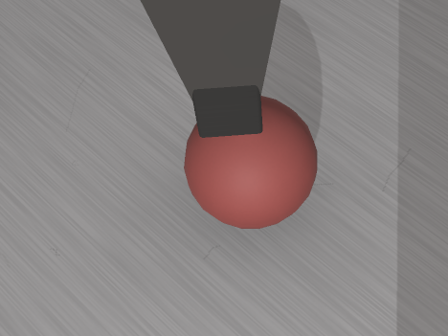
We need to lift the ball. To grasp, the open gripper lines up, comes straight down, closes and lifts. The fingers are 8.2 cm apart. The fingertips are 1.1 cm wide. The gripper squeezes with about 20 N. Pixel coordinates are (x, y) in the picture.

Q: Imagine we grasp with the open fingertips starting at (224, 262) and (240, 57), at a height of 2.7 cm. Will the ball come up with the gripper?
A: Yes.
